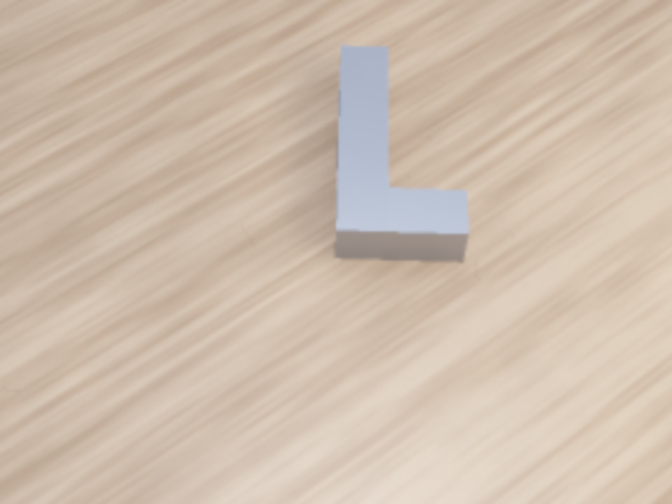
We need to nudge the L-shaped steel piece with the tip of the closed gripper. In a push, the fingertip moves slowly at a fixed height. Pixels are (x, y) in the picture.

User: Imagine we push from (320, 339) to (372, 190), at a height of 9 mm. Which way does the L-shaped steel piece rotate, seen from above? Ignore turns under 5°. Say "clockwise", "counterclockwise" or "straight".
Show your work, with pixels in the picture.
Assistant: In the picture, it goes mostly up.
The center of mass is at (377, 167).
The push's line passes through the center of mass.
Pushing up, through the center of mass, slides it with almost no turn.
Answer: straight
